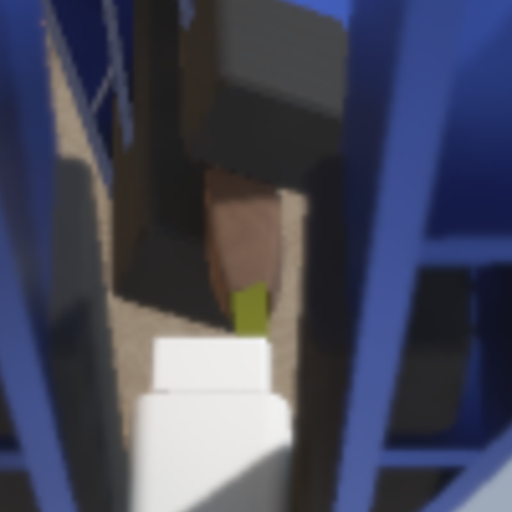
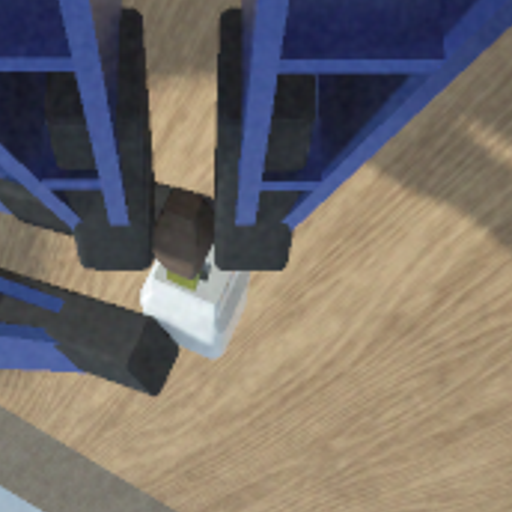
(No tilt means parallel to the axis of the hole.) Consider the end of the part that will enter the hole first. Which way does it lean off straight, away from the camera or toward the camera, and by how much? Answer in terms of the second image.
Toward the camera, 2°
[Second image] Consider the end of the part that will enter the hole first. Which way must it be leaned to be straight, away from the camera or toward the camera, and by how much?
Away from the camera, 2°
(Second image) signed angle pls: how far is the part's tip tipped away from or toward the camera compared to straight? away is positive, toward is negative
-2°
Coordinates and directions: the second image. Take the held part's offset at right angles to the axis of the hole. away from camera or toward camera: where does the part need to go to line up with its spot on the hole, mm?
away from camera, 3.0 mm
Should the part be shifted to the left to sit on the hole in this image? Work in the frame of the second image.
No
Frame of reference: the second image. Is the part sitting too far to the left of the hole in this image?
Yes
